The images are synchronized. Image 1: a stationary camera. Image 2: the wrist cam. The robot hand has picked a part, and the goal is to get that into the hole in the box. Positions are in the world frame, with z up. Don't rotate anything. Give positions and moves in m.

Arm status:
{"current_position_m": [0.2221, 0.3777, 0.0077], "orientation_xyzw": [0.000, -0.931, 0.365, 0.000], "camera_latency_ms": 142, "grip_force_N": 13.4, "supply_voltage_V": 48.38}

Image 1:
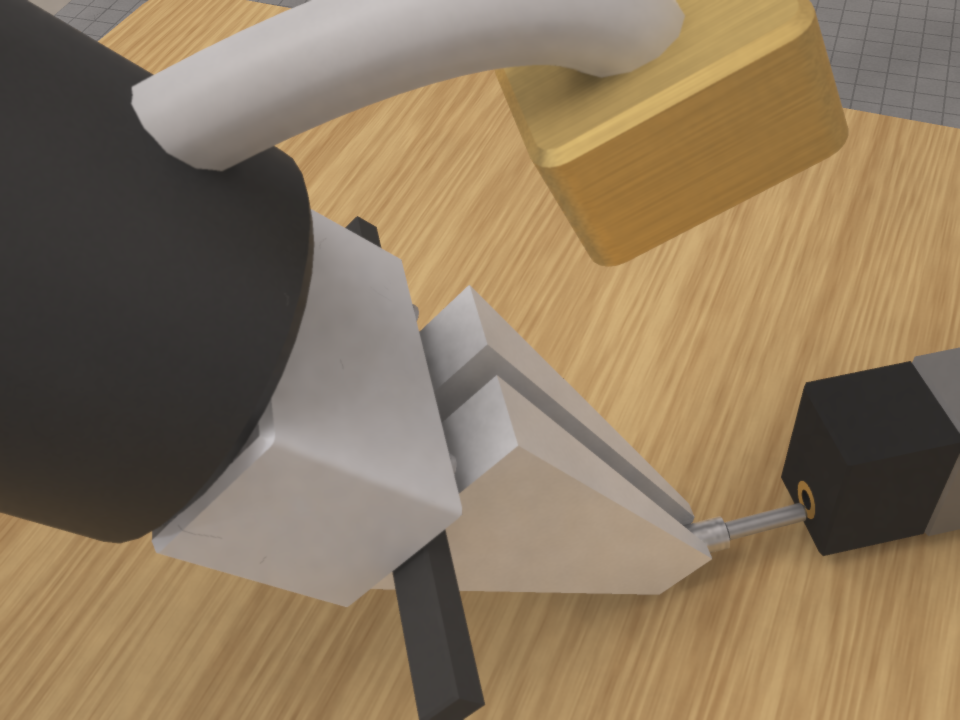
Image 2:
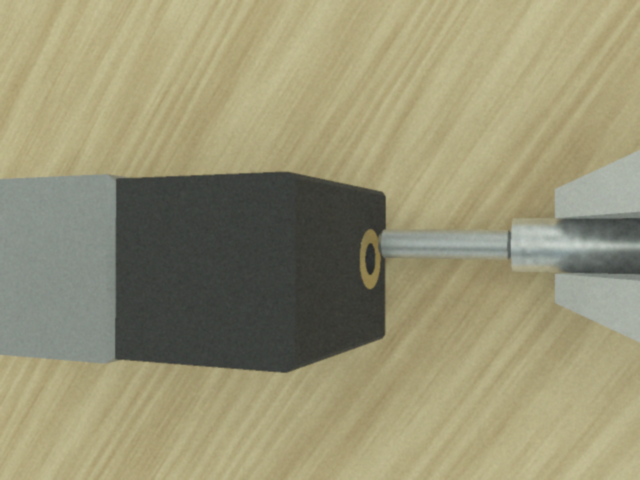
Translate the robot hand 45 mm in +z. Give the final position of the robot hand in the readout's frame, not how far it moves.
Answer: [0.2221, 0.3777, 0.0527]
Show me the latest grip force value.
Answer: 13.4 N
